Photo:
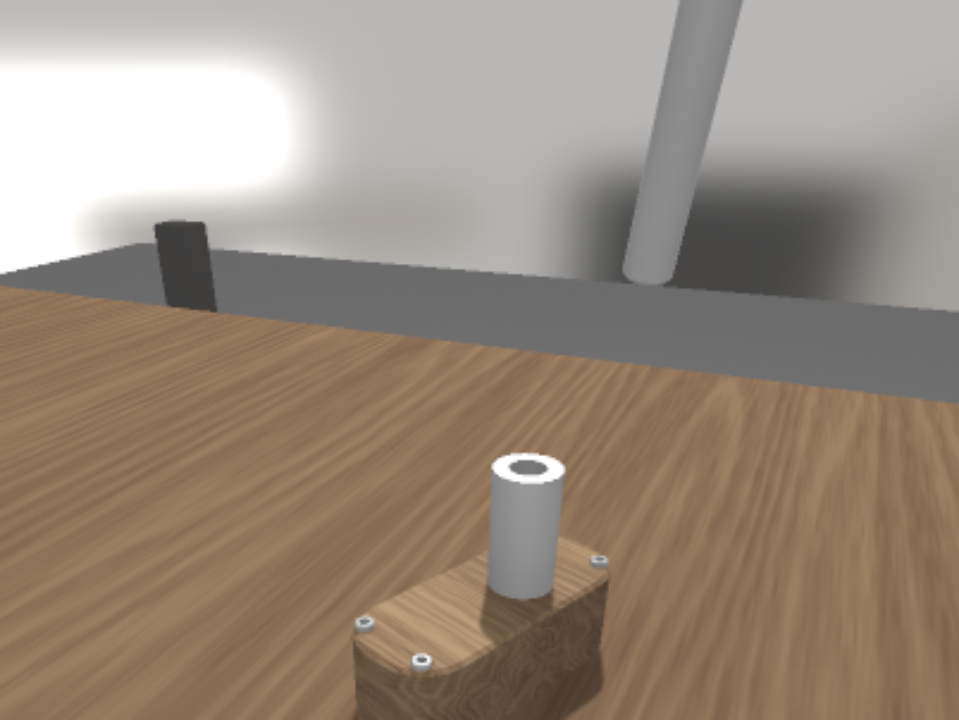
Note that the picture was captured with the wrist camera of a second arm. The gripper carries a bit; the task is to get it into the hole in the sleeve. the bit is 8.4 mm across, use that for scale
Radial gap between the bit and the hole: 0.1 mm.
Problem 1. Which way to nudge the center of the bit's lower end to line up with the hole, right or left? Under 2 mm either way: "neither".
Left

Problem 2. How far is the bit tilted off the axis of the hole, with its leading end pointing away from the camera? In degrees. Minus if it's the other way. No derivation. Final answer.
12

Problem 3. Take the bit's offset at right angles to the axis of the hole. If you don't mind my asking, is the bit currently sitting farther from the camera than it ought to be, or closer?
closer

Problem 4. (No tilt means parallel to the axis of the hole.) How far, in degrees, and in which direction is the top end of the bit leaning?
5° to the right

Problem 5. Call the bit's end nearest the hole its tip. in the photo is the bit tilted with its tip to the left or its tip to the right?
left

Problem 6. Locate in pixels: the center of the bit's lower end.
(646, 277)

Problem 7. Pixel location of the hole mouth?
(528, 467)

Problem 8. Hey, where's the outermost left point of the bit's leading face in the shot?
(626, 275)

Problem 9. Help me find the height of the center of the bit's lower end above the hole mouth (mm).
43.7

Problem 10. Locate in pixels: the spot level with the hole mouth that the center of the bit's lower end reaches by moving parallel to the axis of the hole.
(615, 506)
